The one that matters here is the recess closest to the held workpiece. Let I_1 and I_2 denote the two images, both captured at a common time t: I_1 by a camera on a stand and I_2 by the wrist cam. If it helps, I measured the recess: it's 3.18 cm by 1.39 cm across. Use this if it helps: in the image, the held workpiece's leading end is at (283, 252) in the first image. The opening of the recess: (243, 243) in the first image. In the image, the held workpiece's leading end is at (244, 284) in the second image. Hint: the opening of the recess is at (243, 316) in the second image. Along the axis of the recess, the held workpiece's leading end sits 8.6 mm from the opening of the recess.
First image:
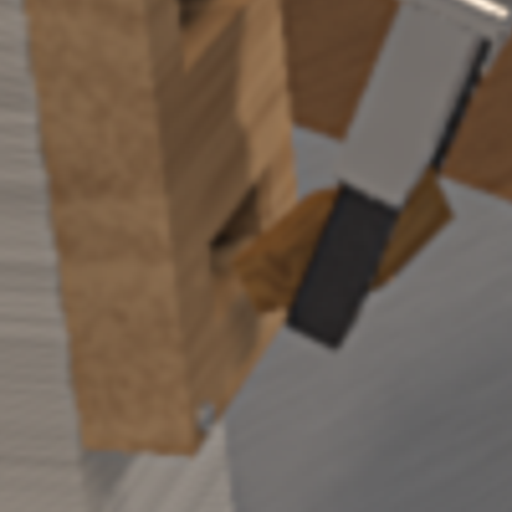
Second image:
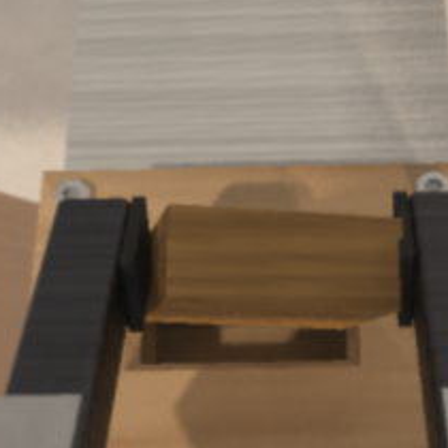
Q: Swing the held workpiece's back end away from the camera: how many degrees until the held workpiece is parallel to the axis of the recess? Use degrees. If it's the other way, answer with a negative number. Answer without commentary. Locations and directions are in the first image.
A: 22
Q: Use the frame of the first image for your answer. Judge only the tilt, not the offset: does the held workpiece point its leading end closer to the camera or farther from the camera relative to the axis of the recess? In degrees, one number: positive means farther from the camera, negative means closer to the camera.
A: 22
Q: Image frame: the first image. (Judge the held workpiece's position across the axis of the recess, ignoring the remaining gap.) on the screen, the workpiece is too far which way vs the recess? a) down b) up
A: a
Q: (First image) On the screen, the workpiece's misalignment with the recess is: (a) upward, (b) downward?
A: (b) downward
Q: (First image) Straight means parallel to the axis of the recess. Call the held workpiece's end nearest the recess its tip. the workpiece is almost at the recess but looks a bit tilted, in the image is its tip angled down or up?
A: its tip is angled down.
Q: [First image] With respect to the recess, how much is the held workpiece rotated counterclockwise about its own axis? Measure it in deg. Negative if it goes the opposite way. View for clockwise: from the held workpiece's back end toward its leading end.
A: 0
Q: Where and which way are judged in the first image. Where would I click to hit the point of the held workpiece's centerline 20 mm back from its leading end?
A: (362, 235)
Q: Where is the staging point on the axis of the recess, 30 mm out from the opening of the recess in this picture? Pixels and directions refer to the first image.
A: (388, 252)
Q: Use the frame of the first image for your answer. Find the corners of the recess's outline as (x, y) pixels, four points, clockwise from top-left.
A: (265, 177), (271, 239), (219, 312), (212, 248)
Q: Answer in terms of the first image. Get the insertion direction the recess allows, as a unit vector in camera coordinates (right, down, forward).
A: [-0.98, -0.04, 0.19]
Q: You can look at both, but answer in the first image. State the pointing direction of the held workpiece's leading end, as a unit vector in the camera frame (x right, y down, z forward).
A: [-0.83, 0.20, 0.52]
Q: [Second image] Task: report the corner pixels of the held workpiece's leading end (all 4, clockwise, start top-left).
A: (145, 239), (343, 250), (341, 329), (142, 320)
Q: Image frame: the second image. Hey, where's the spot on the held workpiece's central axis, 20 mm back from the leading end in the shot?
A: (269, 268)
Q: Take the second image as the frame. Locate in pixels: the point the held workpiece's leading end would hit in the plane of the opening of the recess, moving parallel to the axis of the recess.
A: (248, 310)
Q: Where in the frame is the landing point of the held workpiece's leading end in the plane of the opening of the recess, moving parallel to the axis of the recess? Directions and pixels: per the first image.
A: (242, 249)
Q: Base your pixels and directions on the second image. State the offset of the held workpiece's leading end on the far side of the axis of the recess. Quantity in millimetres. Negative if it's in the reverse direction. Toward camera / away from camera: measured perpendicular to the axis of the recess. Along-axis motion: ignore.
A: 1
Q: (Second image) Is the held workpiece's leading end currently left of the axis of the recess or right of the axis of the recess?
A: Right
